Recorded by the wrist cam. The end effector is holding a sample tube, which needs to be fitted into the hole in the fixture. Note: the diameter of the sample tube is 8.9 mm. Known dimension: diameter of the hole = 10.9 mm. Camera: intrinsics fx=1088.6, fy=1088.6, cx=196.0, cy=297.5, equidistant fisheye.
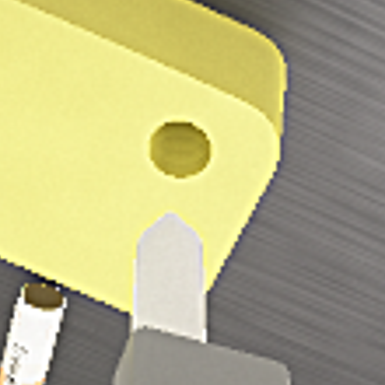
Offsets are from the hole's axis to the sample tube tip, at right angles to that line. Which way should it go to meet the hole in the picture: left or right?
Left

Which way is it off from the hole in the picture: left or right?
Right

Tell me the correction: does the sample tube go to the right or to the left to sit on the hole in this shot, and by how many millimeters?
To the left, 1.3 millimeters

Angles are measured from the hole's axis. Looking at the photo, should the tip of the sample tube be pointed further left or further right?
It should be pointed further right.

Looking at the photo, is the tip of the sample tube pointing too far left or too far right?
It's pointing too far left.

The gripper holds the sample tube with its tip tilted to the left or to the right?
The tip is tilted to the left.

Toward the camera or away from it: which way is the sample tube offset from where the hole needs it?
Toward

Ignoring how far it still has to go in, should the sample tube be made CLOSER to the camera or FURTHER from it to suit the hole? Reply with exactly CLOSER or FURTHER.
FURTHER

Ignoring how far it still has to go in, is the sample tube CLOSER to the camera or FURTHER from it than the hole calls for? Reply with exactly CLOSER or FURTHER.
CLOSER
